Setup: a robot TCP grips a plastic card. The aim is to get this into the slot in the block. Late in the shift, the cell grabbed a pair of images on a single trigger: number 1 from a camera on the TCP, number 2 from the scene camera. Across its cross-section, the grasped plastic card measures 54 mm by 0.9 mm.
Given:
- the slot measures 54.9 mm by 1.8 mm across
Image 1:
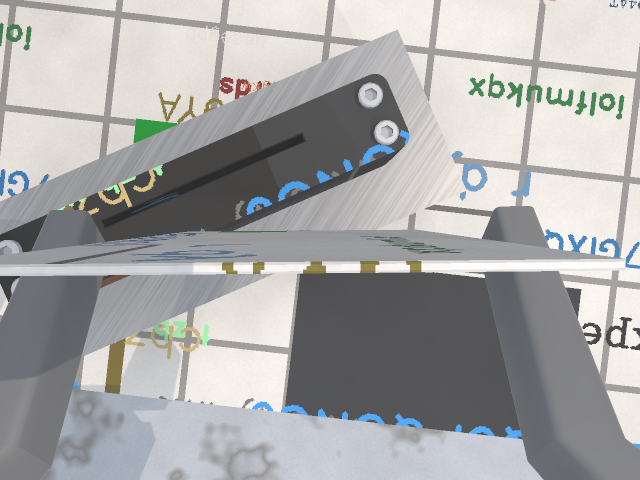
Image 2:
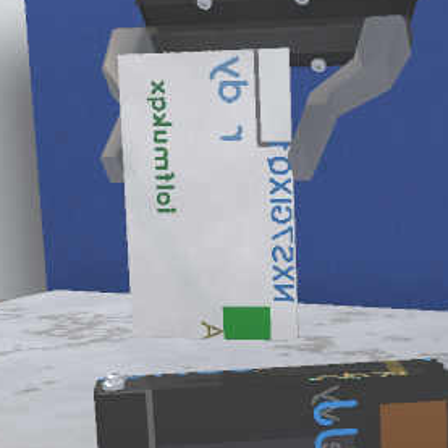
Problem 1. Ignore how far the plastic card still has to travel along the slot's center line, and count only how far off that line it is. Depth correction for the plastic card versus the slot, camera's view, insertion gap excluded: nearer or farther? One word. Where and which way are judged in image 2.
nearer
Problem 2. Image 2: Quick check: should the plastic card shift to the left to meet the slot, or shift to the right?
It should shift to the right.
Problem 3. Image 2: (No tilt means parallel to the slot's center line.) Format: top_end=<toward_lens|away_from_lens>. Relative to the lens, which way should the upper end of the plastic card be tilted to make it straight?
top_end=toward_lens
